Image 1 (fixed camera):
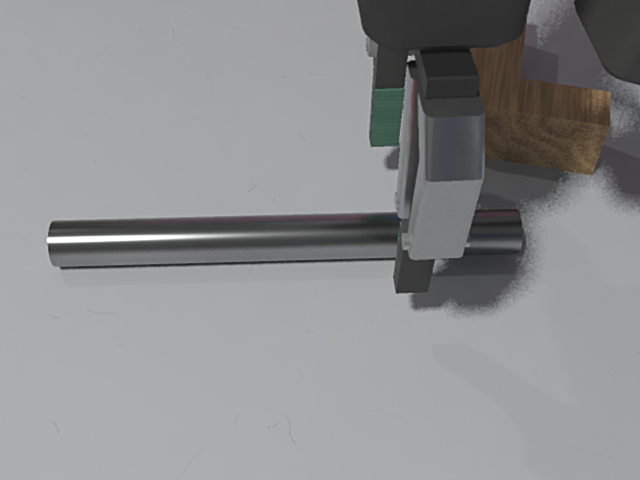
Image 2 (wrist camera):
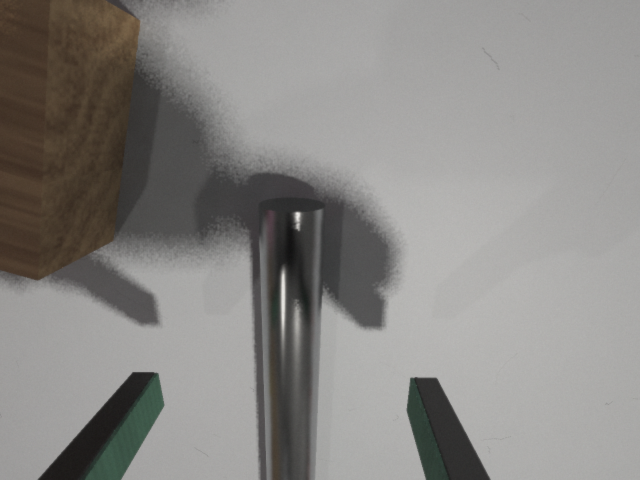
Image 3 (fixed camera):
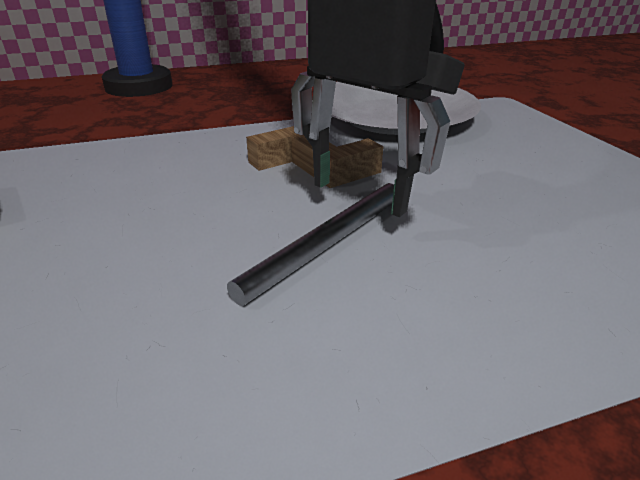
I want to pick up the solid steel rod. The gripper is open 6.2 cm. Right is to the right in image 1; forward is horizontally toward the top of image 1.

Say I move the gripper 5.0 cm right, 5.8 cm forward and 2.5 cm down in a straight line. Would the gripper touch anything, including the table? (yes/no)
yes
